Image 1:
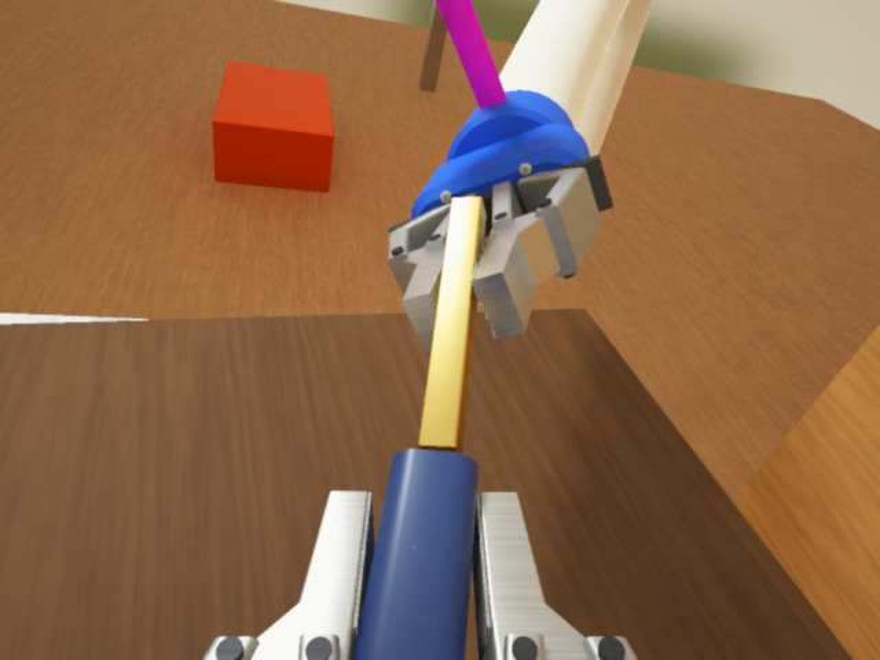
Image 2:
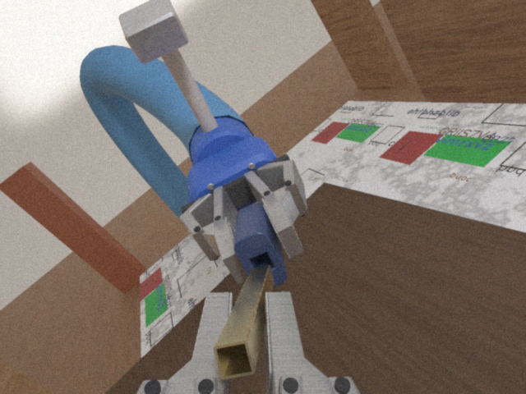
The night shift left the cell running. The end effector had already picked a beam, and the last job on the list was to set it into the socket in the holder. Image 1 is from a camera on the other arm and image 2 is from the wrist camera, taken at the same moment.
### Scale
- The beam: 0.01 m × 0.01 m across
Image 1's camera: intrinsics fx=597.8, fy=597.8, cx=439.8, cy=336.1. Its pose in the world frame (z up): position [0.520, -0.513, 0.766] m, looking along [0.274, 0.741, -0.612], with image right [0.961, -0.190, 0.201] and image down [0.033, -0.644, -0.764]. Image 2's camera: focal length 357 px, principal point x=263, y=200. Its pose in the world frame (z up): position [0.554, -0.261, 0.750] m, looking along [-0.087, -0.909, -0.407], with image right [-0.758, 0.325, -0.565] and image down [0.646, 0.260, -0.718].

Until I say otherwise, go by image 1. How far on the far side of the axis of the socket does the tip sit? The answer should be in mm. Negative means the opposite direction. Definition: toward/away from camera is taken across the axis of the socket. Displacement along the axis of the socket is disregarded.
-0.1

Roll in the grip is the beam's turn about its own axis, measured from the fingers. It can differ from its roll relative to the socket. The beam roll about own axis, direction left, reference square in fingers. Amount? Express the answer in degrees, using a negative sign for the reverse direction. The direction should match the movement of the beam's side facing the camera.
-14

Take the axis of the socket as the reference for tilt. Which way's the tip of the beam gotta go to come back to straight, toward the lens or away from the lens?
Toward
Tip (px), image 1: x=440, y=452
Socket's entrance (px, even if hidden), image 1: x=434, y=492
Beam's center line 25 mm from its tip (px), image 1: x=450, y=365
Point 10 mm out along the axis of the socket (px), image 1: x=439, y=458
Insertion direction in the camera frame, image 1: [-0.11, 0.69, -0.71]
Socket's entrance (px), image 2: x=262, y=264
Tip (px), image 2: x=262, y=276
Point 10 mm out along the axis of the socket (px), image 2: x=262, y=274
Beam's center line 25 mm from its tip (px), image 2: x=257, y=292
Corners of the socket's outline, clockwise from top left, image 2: x=249, y=260, x=266, y=253, x=274, y=268, x=257, y=275
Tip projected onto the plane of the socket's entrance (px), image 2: x=261, y=264
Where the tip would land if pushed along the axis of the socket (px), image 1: x=434, y=492
